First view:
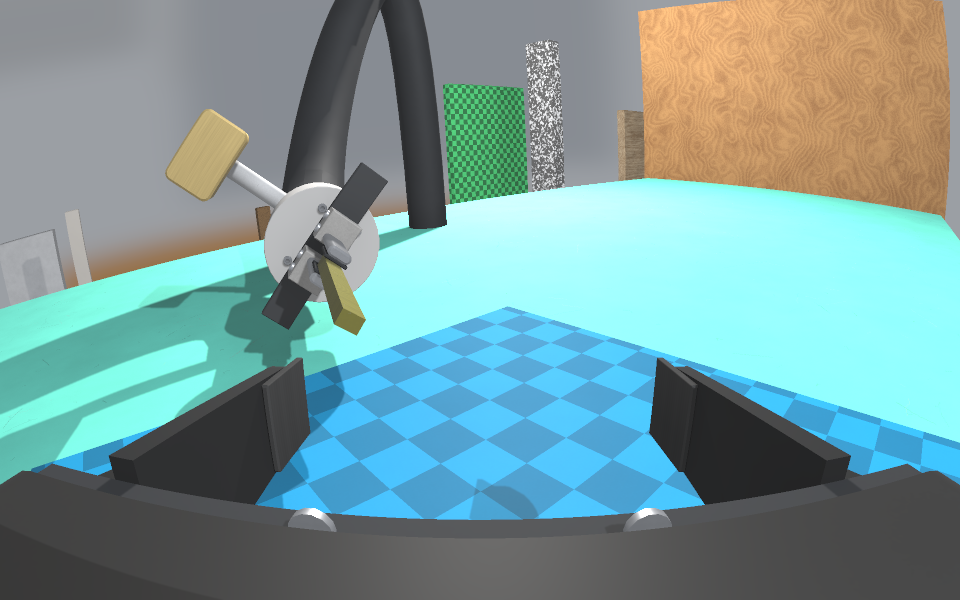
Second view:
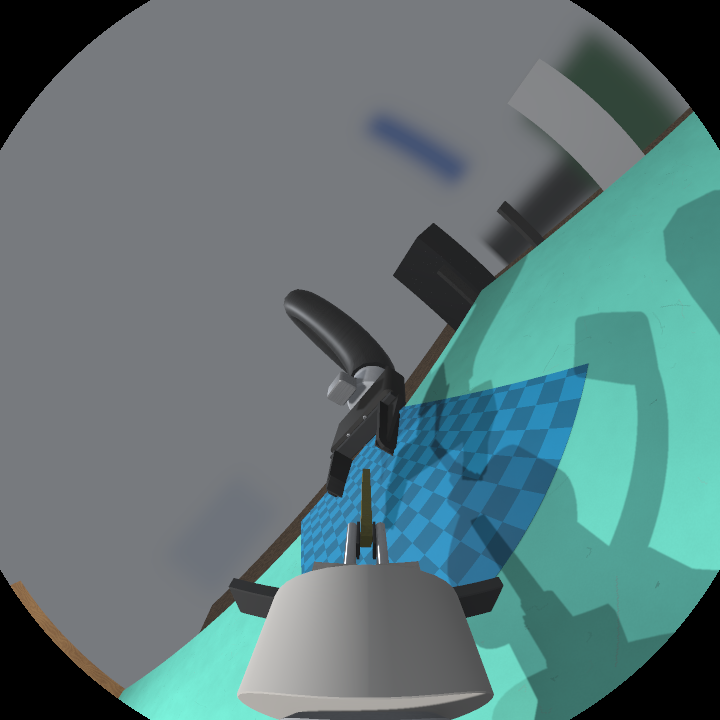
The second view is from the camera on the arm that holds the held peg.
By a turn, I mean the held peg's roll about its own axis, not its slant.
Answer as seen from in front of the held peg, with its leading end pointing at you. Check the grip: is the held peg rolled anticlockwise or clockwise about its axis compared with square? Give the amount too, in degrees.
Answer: Anticlockwise, 4°
